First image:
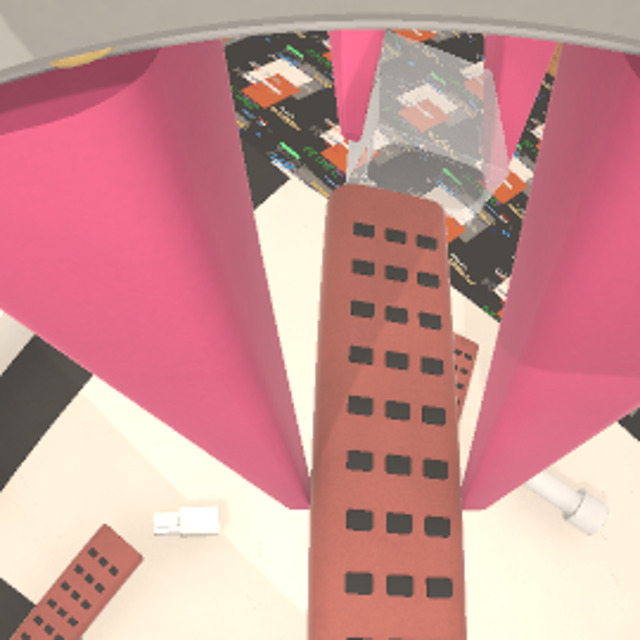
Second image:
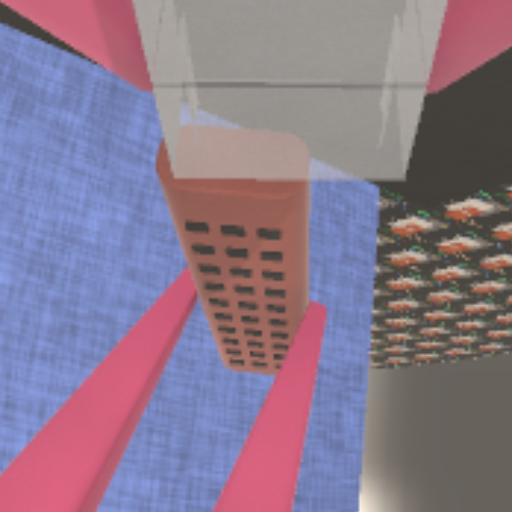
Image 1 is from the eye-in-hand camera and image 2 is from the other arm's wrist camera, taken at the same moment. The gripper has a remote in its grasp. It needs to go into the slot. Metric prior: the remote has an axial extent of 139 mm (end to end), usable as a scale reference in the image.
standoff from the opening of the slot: 16.6 mm
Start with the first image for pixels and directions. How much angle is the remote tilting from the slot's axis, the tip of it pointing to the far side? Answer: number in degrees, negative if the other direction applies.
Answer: -1
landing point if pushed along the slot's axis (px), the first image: (386, 170)
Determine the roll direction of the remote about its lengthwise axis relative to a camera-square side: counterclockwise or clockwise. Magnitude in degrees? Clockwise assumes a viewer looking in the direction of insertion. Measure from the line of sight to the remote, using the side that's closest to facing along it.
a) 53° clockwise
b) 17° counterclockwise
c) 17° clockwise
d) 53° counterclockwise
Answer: c
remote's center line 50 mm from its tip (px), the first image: (386, 367)
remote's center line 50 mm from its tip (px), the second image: (247, 256)
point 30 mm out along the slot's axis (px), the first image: (430, 251)
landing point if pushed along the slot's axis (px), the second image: (226, 111)
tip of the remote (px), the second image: (232, 158)
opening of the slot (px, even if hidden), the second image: (289, 122)
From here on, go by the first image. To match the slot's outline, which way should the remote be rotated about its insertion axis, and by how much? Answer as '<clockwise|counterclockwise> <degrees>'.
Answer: clockwise 6
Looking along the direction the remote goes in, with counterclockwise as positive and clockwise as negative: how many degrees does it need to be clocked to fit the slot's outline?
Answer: -6°
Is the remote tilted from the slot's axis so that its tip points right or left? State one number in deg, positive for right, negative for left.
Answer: -1
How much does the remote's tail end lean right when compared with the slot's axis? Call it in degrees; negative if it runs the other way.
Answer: 1
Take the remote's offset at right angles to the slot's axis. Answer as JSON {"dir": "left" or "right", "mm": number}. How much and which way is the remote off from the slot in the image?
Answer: {"dir": "left", "mm": 11.2}
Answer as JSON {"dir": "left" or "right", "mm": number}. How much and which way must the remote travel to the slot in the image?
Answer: {"dir": "right", "mm": 11.2}
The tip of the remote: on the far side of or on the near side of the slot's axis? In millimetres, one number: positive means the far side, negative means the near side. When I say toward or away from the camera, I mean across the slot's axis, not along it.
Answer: -2.8
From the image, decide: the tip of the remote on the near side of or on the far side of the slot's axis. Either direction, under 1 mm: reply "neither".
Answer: near side
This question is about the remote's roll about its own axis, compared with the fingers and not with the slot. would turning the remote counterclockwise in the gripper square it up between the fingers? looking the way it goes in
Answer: yes
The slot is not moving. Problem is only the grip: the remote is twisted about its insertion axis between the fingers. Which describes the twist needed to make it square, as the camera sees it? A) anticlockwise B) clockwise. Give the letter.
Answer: A
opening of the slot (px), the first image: (427, 177)
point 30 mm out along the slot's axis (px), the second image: (288, 200)
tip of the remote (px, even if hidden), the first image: (385, 209)
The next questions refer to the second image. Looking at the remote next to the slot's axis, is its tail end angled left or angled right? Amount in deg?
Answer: right, 1°
